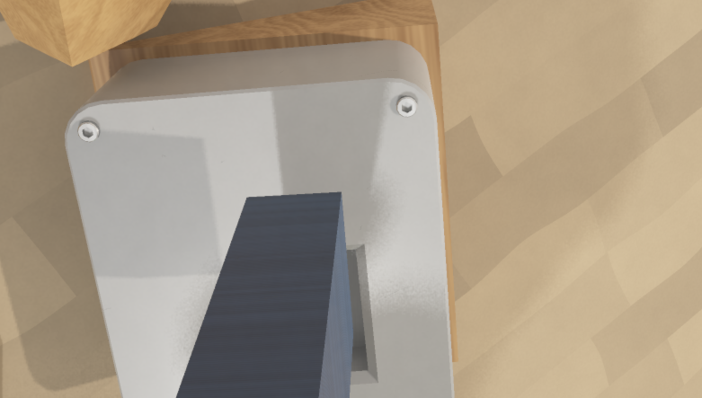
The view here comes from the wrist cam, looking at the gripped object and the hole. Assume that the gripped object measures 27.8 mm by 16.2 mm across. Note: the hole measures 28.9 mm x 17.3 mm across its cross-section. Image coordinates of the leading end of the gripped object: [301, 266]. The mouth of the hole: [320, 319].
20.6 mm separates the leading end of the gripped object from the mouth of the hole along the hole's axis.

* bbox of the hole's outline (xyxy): [269, 253, 368, 381]
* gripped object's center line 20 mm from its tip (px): [291, 324]
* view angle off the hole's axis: 30°
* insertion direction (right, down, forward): [-0.01, -0.37, 0.93]
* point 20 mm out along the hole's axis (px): [313, 374]
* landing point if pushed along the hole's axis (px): [310, 218]
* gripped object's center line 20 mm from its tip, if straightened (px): [291, 324]
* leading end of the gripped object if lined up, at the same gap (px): [313, 375]
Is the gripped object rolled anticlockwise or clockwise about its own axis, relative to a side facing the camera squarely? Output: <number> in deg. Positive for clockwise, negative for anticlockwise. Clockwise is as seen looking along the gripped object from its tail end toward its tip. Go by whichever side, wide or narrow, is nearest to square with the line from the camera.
-14
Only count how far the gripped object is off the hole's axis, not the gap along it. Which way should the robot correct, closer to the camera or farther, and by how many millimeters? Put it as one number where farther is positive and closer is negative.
+22 mm
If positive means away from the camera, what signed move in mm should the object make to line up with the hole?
+22 mm
